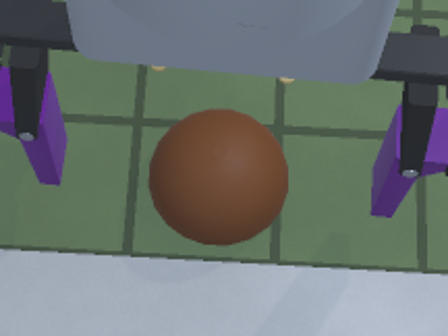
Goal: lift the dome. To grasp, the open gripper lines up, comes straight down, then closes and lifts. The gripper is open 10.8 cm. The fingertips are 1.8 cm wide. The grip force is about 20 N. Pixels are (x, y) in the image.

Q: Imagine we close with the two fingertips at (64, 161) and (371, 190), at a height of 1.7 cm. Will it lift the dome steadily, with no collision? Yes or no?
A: No
